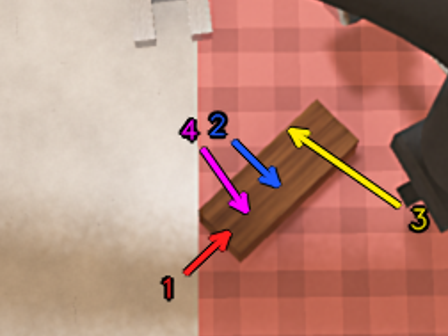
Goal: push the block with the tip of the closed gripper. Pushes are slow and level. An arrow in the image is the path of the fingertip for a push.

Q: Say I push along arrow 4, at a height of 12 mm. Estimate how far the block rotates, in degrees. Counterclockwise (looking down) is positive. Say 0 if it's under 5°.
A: 23
